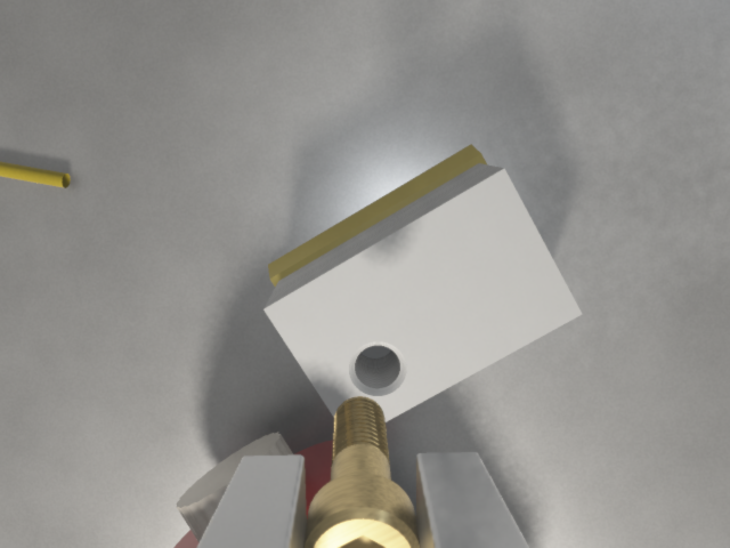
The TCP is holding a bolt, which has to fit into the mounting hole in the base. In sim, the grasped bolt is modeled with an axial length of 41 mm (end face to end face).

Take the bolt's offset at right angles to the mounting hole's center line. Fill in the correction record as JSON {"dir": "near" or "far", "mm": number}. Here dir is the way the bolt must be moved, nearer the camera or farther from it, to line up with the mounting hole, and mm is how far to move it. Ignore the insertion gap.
{"dir": "far", "mm": 2.6}
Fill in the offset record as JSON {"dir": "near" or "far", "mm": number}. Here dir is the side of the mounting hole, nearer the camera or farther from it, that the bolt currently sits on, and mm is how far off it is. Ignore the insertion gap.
{"dir": "near", "mm": 2.6}
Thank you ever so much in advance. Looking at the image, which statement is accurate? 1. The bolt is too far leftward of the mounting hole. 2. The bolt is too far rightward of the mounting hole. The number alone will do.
1
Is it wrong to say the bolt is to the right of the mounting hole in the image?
Yes
